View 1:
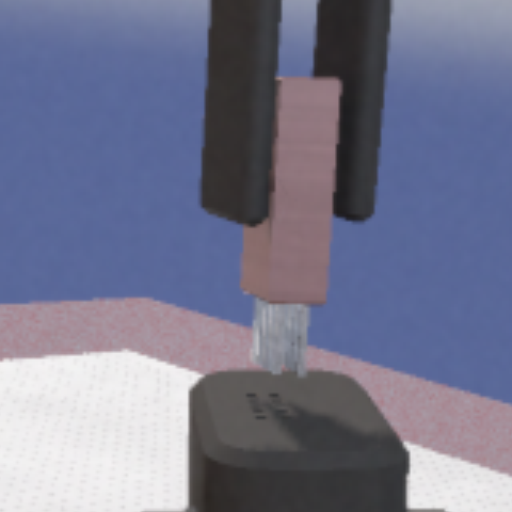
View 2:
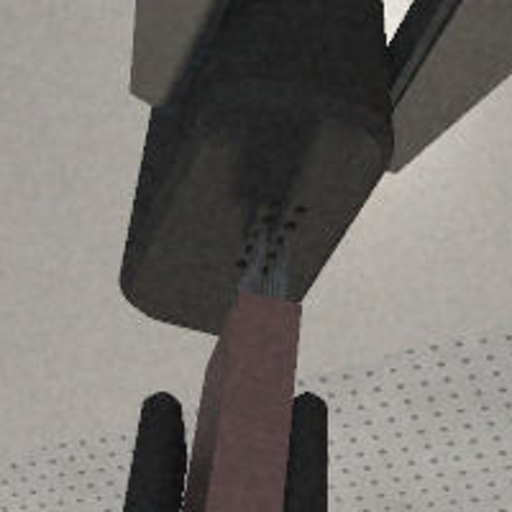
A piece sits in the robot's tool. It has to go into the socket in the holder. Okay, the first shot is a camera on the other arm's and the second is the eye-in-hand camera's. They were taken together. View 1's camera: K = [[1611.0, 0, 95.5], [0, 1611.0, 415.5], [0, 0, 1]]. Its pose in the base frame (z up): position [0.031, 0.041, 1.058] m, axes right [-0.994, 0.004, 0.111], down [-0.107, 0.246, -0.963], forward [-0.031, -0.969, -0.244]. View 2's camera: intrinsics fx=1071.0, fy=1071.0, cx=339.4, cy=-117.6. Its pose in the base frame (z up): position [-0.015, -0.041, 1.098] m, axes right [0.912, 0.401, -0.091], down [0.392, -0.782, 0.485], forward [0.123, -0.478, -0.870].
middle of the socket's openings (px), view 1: (268, 405)
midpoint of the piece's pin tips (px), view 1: (277, 367)
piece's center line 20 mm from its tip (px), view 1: (288, 178)
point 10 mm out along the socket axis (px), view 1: (270, 314)
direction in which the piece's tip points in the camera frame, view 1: [-0.04, 0.98, 0.17]
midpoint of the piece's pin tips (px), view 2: (262, 267)
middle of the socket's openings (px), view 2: (270, 238)
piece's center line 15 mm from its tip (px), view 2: (242, 410)
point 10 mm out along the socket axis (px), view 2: (266, 320)
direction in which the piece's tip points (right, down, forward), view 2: [0.06, -0.57, 0.82]
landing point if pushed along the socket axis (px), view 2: (263, 233)
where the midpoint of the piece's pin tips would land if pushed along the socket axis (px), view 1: (276, 406)
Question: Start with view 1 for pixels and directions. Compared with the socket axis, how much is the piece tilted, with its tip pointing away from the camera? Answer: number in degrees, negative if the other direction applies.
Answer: -4.7
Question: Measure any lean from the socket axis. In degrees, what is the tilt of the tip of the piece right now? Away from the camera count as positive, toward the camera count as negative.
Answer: -4.7°
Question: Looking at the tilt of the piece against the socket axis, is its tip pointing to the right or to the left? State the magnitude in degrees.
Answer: left, 2.1°
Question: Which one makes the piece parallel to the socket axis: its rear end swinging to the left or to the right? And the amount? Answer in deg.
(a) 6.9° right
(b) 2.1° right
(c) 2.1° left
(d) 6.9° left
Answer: c
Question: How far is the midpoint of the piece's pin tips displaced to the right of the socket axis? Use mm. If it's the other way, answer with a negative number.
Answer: 0.9
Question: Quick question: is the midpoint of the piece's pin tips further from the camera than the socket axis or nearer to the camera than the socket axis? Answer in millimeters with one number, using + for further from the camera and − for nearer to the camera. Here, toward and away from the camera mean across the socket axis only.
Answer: -0.2
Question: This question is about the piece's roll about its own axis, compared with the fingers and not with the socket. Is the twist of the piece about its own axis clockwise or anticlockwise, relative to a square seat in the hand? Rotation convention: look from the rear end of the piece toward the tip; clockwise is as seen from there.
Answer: clockwise
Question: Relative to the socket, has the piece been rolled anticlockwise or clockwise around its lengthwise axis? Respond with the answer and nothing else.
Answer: anticlockwise
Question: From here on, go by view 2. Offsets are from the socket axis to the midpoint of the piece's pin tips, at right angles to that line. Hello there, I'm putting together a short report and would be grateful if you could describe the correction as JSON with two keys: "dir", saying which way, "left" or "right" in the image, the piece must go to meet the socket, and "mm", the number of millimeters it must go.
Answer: {"dir": "right", "mm": 0.7}
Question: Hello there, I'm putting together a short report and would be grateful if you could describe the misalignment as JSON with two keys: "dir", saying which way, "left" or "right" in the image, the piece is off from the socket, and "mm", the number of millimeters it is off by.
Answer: {"dir": "left", "mm": 0.7}
